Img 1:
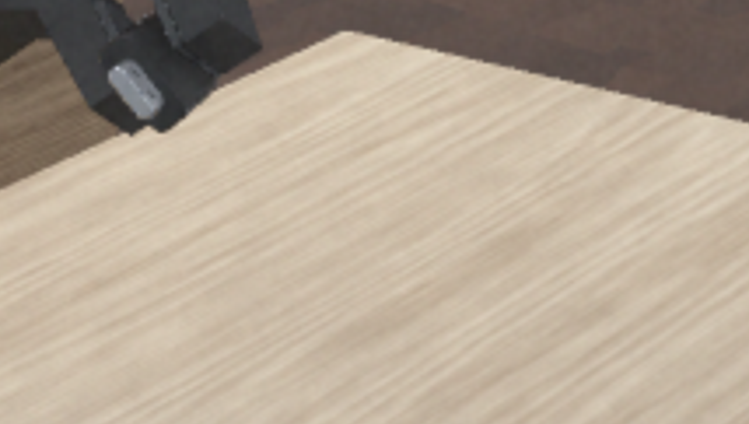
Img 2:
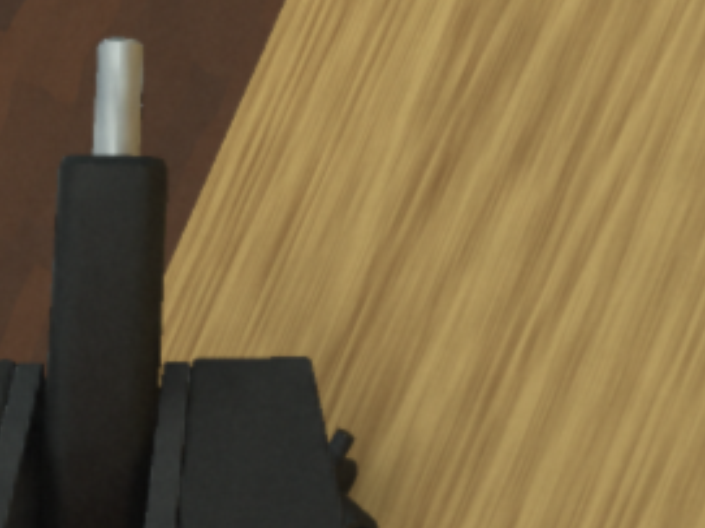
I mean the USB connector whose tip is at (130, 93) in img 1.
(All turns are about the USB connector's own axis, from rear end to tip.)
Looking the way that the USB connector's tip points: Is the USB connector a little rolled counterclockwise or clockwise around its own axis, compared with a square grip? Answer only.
Clockwise
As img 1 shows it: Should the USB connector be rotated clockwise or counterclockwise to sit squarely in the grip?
Clockwise
